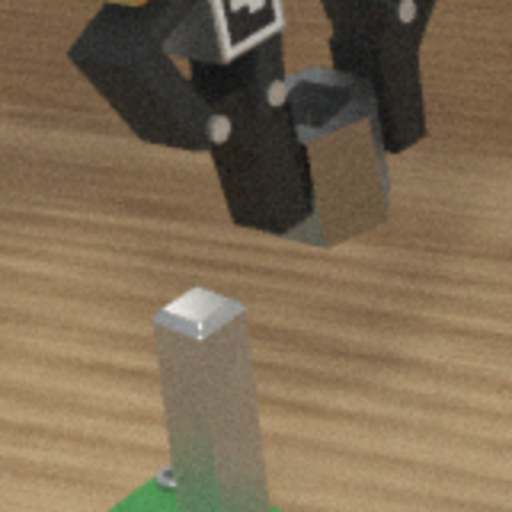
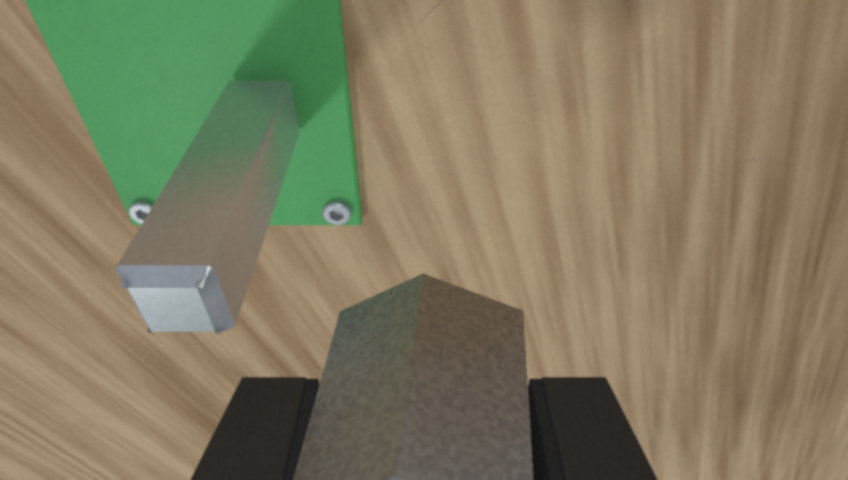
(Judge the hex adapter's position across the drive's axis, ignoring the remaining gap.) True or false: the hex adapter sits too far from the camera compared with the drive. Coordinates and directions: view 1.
True
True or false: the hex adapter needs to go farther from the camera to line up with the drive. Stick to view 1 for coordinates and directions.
False
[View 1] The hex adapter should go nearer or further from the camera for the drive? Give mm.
Nearer, 22 mm.
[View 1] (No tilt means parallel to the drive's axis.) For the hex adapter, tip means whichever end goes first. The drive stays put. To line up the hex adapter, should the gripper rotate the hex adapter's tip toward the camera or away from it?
Rotate the tip 4° toward the camera.
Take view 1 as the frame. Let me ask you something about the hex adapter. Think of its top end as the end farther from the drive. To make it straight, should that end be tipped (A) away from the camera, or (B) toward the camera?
A
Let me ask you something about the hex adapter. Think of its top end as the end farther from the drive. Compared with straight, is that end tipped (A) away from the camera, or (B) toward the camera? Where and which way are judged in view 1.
B
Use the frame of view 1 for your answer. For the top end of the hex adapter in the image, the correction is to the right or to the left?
right
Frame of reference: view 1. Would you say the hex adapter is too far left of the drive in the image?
No
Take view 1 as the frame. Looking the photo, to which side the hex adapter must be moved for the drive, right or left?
Left
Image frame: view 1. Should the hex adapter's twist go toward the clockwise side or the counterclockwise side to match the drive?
clockwise
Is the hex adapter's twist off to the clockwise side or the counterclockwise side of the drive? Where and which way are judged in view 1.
counterclockwise
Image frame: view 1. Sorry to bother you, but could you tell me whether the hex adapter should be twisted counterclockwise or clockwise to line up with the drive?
Clockwise
